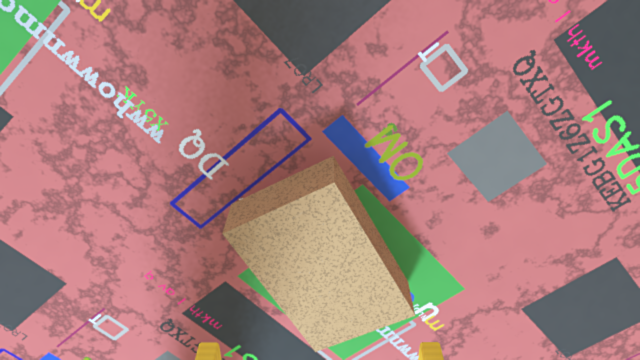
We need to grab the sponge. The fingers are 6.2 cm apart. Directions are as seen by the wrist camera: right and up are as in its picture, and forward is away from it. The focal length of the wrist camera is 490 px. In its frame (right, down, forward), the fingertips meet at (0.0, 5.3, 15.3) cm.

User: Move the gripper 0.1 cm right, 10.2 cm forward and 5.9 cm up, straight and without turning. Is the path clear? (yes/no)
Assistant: yes
